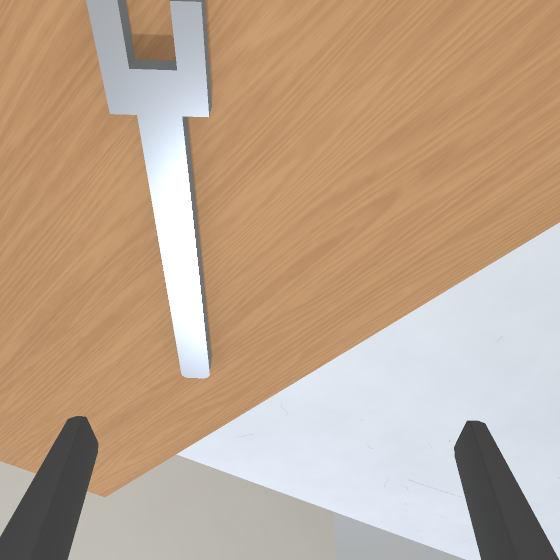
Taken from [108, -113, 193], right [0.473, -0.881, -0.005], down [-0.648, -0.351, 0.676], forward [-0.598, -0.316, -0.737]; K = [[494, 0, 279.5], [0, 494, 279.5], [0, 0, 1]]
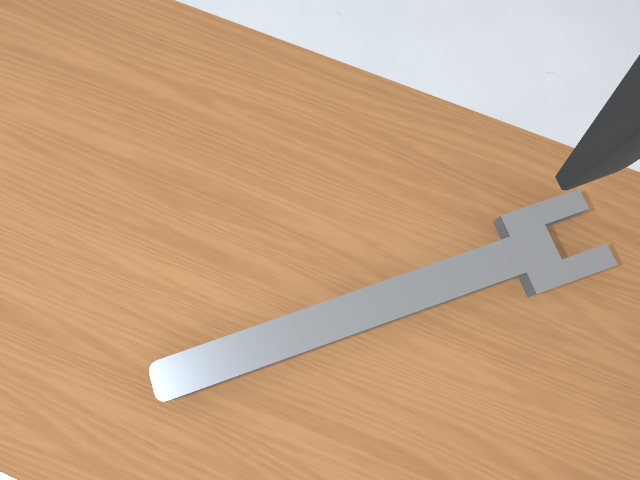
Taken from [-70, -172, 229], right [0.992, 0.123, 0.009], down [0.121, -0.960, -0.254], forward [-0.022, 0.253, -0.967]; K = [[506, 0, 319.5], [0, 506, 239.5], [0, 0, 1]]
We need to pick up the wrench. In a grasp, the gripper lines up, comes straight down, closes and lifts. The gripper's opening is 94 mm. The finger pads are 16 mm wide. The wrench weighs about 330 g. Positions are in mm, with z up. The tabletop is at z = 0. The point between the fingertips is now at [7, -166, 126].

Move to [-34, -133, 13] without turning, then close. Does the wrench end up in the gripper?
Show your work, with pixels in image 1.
Open fingertips: [68, 230] and [276, 233]
Their height above the table: 13 mm
Way in: clear.
Between the pads: nothing. They close 3 mm short of it.
Answer: No
